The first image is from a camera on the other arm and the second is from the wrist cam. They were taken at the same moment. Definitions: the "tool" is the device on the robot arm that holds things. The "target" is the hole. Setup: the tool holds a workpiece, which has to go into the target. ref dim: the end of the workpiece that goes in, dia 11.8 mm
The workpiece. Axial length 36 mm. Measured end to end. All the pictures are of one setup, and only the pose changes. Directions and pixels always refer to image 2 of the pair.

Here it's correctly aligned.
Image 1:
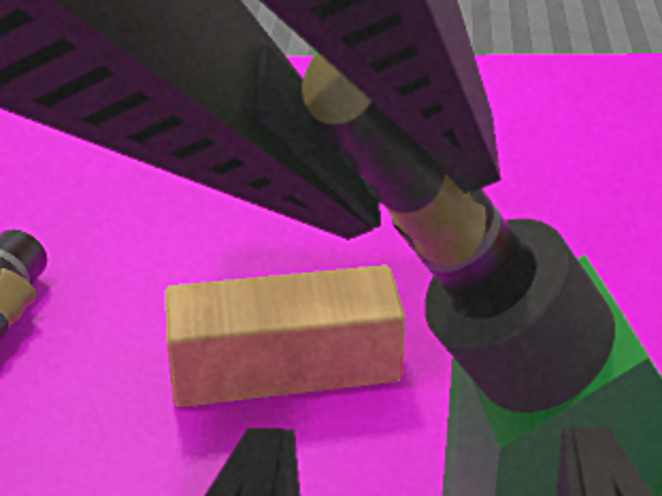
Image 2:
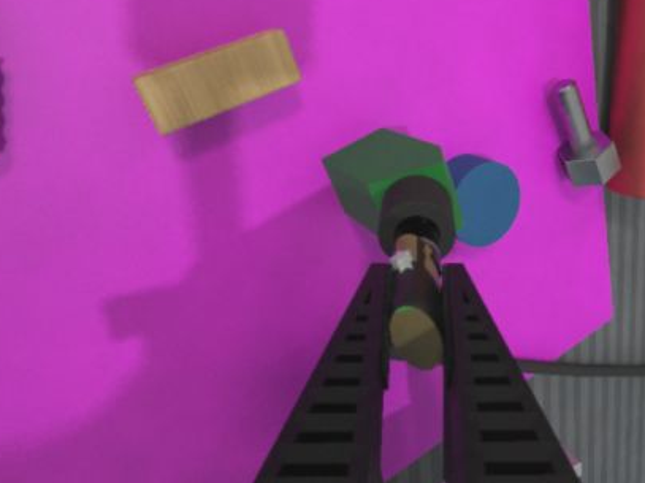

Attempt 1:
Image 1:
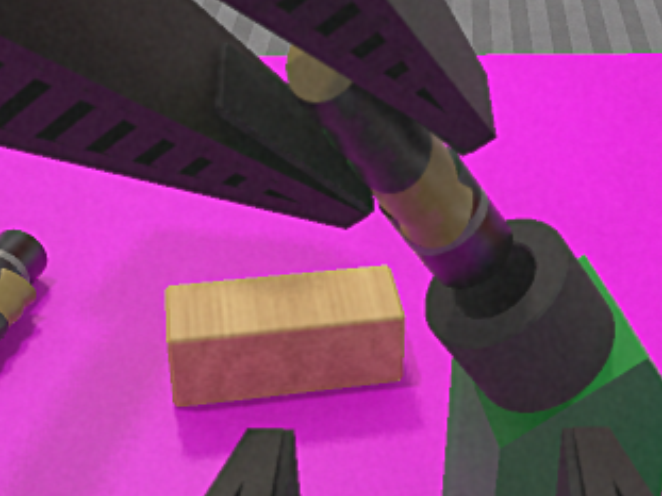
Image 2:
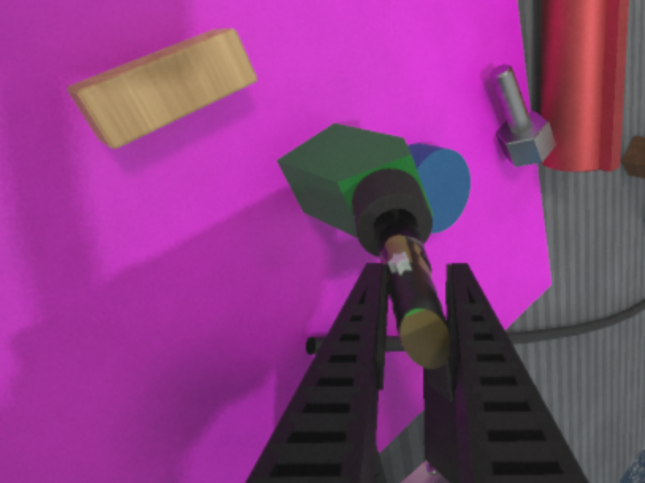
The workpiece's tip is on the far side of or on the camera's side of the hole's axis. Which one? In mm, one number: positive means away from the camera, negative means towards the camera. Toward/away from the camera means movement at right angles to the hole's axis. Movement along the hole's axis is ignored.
0.0
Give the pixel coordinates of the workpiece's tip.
[398, 239]

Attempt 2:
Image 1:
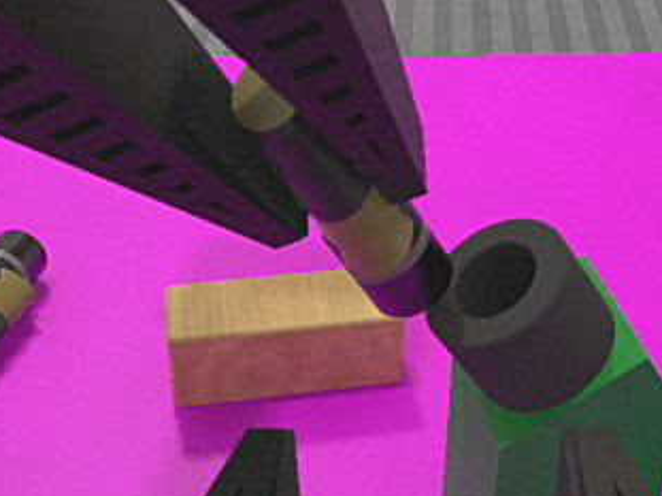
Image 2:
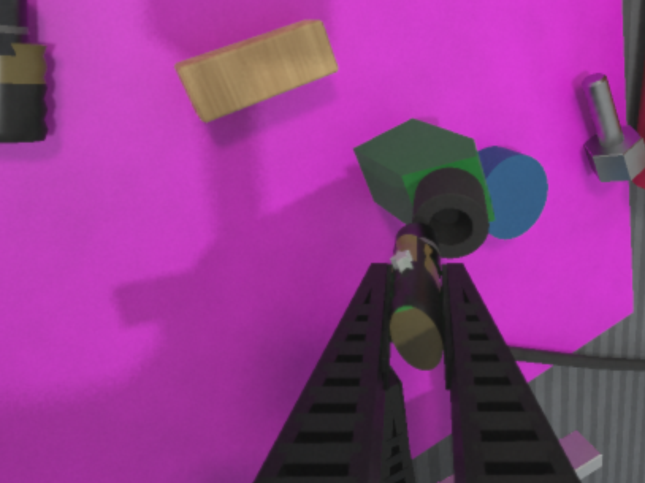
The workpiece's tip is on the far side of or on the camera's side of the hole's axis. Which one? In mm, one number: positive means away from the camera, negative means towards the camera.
0.8
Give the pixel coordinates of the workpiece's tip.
[416, 240]

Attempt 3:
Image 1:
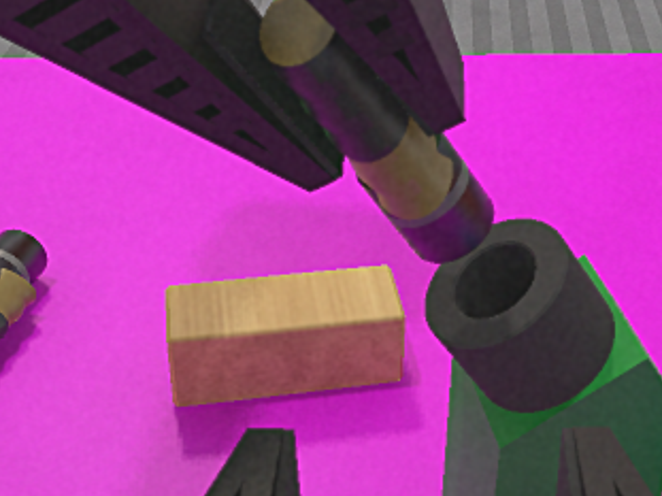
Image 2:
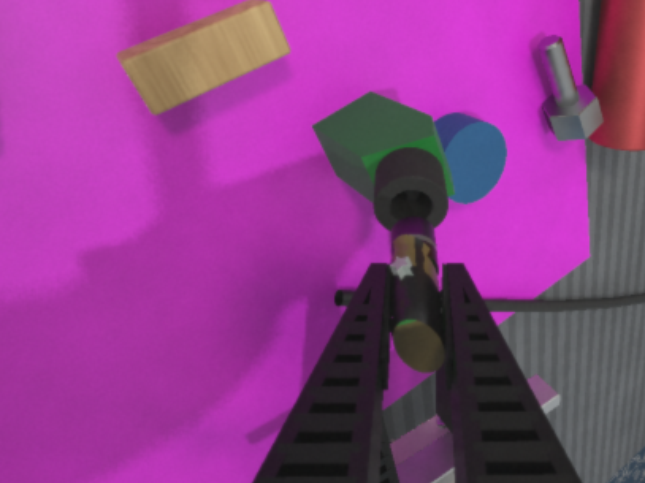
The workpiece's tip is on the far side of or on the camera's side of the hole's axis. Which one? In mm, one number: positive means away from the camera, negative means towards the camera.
-0.1
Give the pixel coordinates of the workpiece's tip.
[412, 232]

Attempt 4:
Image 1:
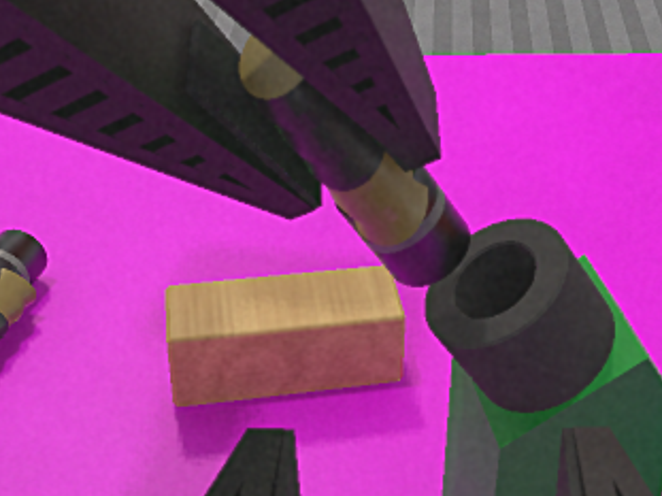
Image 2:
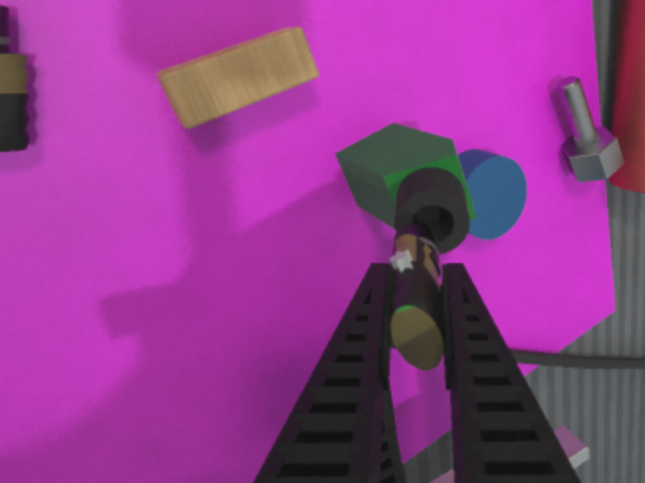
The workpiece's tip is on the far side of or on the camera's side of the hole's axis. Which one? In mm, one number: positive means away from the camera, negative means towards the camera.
-0.4
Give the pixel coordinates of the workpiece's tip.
[415, 240]

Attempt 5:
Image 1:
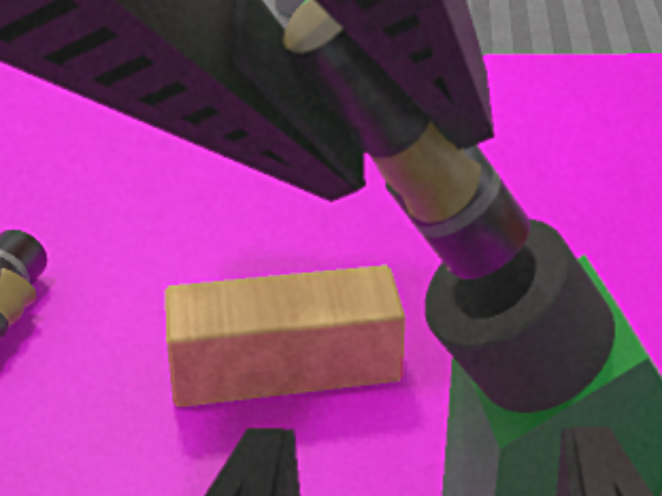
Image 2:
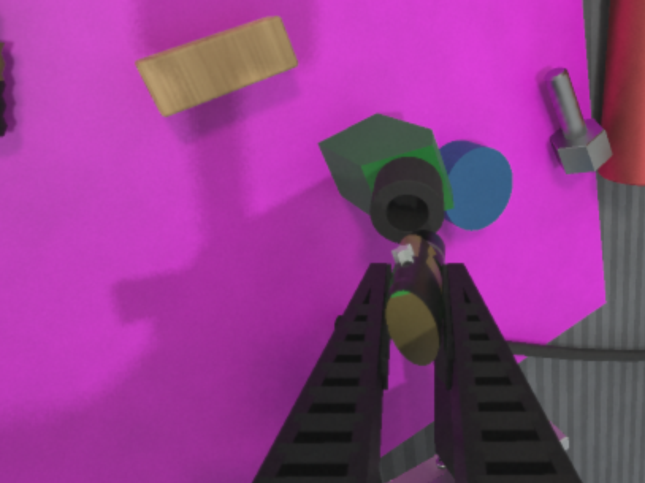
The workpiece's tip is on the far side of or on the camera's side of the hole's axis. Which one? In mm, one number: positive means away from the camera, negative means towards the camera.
4.6
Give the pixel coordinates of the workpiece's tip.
[423, 248]
